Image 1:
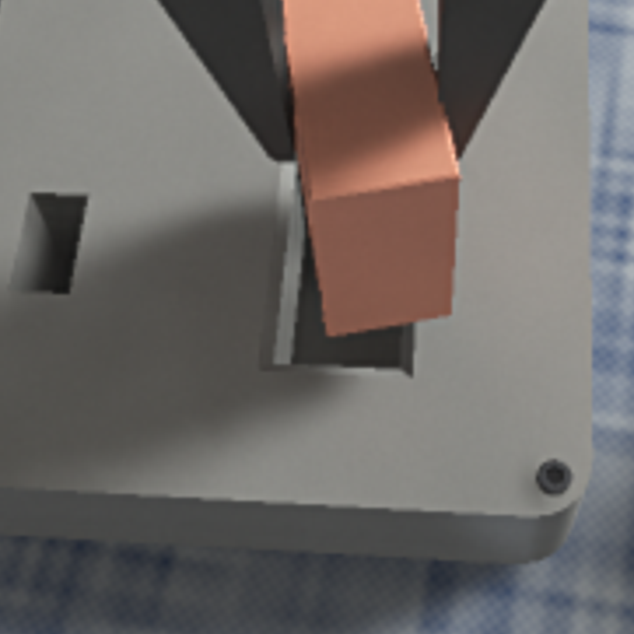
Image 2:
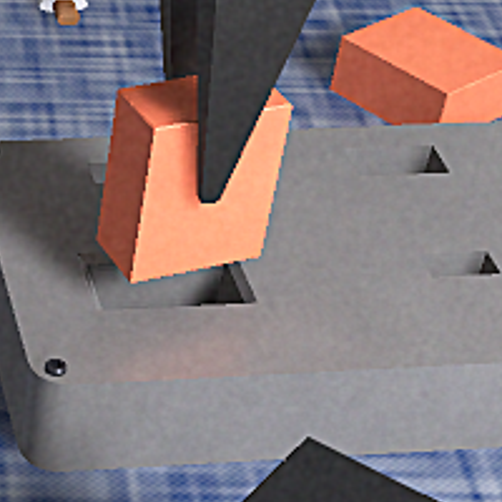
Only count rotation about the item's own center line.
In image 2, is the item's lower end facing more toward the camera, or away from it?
away
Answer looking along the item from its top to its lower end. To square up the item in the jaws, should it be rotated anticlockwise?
no
